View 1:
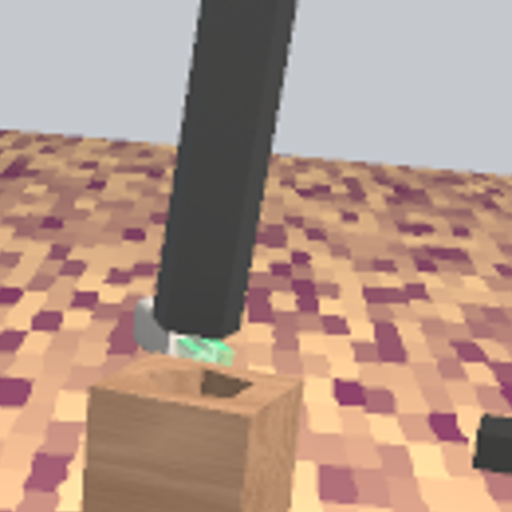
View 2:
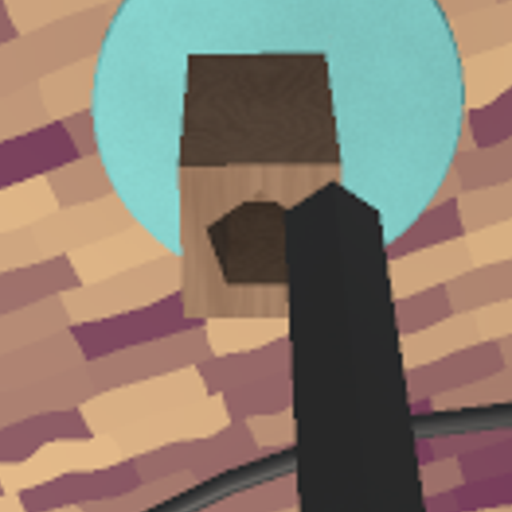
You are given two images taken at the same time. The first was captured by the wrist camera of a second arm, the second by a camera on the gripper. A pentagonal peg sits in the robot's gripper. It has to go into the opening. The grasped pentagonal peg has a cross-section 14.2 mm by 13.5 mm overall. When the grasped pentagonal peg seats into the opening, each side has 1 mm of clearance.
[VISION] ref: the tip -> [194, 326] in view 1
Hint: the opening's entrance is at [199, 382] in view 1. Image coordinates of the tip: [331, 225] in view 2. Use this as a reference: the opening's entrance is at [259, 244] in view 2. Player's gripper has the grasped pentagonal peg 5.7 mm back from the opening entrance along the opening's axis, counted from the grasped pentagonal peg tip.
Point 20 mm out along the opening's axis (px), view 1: [210, 252]
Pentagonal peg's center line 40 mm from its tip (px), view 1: [237, 69]
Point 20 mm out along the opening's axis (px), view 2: [261, 303]
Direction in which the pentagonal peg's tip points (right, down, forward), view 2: [0.01, -0.68, 0.74]
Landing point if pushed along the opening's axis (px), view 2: [329, 210]
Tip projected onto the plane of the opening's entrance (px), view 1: [191, 362]
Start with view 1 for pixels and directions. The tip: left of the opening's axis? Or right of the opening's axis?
Left
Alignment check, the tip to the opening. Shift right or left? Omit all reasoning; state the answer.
Right
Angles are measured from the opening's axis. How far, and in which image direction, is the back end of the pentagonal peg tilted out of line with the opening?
4° to the right
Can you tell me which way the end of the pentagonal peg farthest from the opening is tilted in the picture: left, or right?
Right
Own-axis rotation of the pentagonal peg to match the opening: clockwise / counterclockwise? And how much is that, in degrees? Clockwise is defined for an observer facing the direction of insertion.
0 deg
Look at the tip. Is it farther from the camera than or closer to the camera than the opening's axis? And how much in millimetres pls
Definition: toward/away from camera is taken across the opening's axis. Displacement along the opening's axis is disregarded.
Farther, 12 mm
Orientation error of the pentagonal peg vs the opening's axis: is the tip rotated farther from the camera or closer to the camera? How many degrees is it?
Farther, 2 deg
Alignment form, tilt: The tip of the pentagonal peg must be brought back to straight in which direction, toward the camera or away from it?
The tip must be brought back 2° toward the camera.
